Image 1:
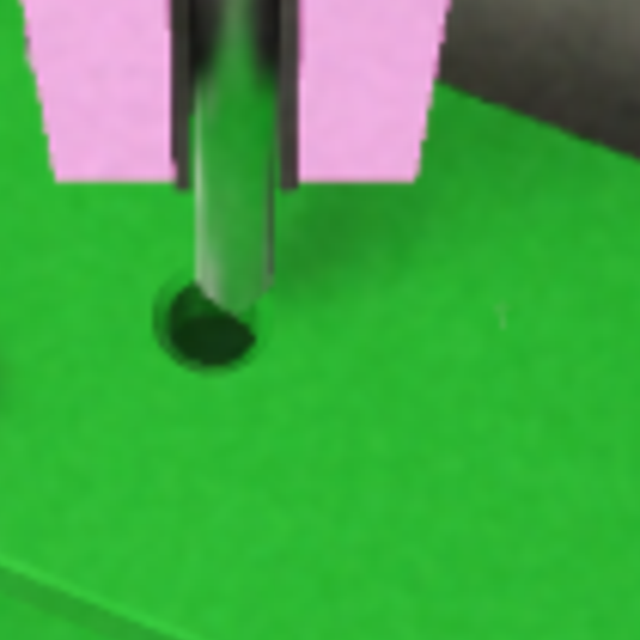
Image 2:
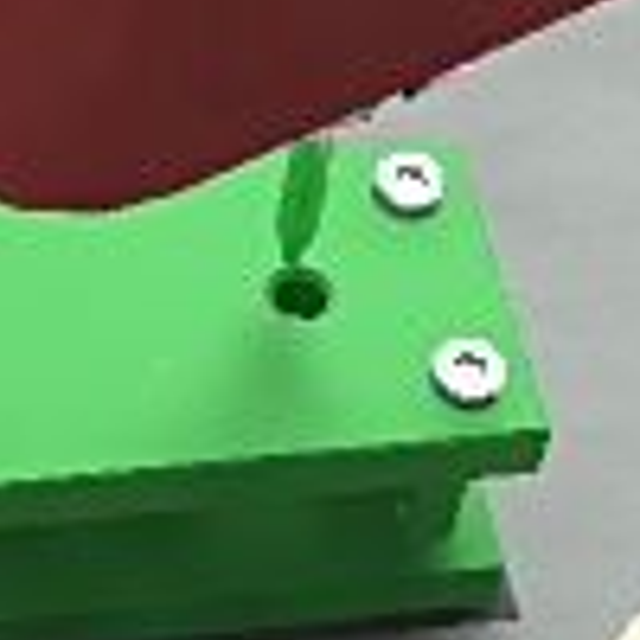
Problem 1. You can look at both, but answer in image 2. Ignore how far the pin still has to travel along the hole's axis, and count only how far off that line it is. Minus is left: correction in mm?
1.3 mm
